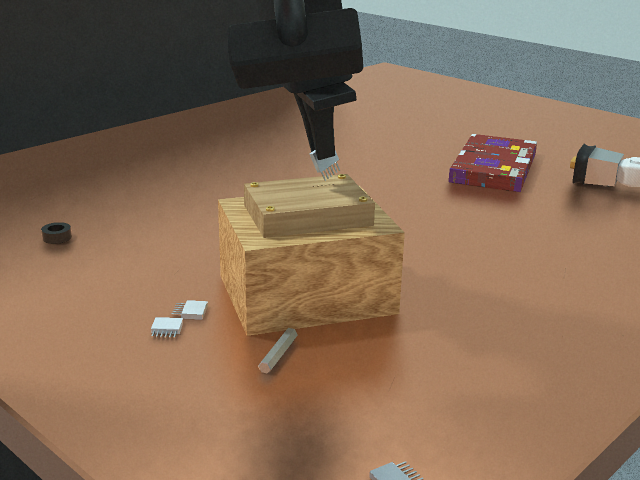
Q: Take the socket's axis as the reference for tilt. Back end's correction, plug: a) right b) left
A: a
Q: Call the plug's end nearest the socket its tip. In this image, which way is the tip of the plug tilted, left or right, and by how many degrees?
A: Right, 24 degrees
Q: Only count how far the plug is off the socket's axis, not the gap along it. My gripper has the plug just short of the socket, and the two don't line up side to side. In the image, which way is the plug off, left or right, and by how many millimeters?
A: Right, 5 mm
